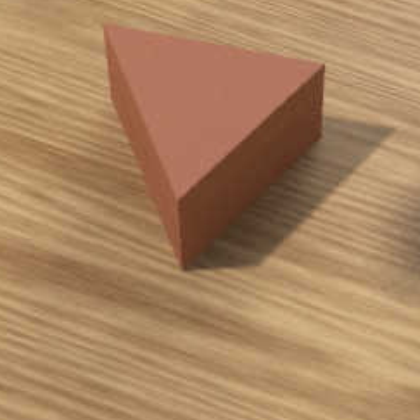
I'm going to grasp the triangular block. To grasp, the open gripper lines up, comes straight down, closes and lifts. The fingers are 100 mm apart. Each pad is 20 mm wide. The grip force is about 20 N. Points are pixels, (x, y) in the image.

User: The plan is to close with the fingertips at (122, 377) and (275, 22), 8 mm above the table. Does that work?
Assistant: Yes.
